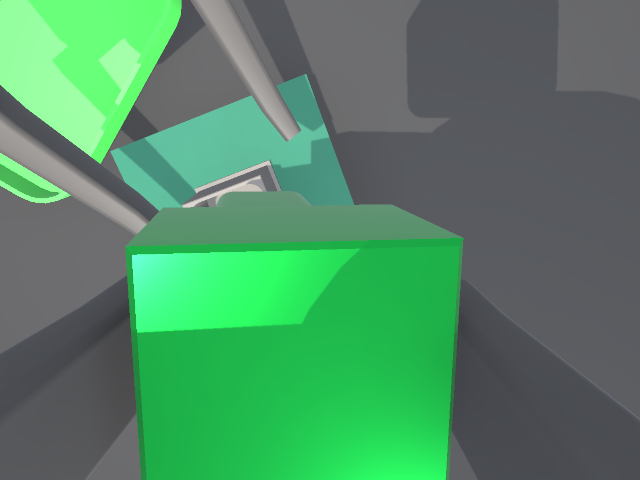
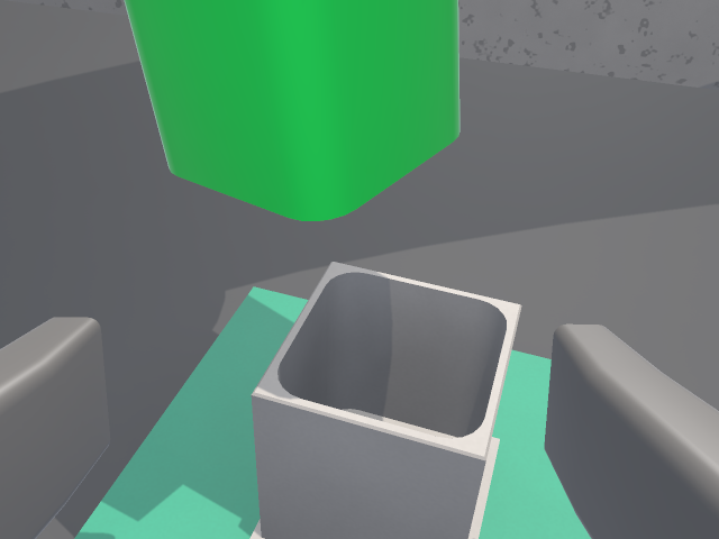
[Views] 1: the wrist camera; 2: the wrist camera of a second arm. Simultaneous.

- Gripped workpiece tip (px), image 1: (262, 235)
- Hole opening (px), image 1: (237, 229)
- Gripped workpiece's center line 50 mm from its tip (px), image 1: (270, 266)
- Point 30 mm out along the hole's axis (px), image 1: (227, 245)
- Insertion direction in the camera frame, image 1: [-0.02, -0.24, 0.97]
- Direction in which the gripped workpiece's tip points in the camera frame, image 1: [-0.15, -0.20, 0.97]
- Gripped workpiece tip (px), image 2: (314, 146)
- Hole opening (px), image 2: (397, 344)
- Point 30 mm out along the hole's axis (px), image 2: (412, 201)
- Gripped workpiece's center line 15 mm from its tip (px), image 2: (301, 48)
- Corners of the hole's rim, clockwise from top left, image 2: (336, 266), (512, 307), (477, 447), (265, 388)
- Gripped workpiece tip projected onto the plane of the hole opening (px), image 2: (314, 323)
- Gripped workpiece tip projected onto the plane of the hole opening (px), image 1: (269, 217)
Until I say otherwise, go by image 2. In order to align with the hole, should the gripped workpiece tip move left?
No
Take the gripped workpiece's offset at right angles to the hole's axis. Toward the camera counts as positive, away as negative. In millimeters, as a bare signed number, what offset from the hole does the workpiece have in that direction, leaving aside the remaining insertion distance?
-4.5
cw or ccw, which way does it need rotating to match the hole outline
ccw
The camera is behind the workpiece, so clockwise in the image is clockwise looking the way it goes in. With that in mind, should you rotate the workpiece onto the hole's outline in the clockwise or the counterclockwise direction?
Rotate it in the counterclockwise direction.
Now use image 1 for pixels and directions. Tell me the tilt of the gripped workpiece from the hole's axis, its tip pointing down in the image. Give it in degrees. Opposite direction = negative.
3
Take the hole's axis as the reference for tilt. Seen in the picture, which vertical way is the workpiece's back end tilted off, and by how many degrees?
Up, 3°
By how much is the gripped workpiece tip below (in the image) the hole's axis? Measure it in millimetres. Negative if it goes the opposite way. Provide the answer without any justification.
-5.5
